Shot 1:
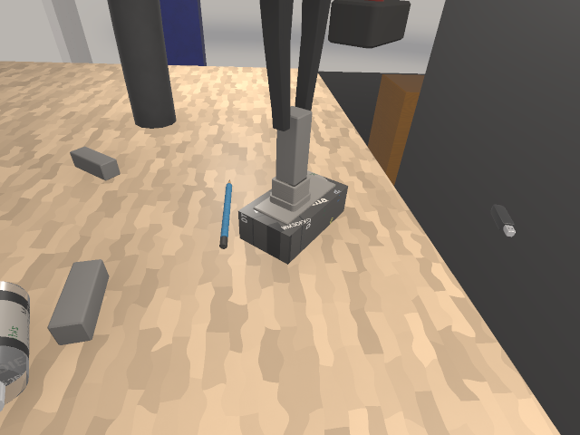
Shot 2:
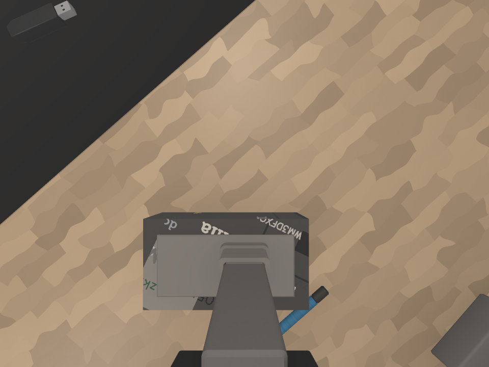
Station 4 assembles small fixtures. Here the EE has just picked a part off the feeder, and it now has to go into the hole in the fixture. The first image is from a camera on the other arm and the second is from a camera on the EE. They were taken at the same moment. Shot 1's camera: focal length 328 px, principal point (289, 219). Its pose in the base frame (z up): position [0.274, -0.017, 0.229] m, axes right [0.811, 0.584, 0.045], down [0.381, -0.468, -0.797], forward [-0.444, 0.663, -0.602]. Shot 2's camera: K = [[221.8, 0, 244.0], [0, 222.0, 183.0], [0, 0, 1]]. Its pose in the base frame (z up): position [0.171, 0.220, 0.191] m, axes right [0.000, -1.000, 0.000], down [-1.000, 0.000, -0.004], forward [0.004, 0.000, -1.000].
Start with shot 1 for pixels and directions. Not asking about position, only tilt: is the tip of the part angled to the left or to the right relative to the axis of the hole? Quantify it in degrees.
0°
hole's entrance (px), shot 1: (291, 178)
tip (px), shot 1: (291, 178)
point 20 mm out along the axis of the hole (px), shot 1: (292, 160)
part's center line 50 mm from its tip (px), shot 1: (293, 129)
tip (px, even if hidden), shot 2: (244, 283)
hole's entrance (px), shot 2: (244, 283)
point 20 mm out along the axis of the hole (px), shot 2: (244, 302)
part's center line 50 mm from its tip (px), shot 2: (244, 349)
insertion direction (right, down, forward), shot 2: [0.00, 0.00, 1.00]
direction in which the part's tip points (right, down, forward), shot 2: [0.00, 0.00, 1.00]
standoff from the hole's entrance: 0.2 mm
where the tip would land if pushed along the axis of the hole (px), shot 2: (244, 283)
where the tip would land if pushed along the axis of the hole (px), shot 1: (291, 178)
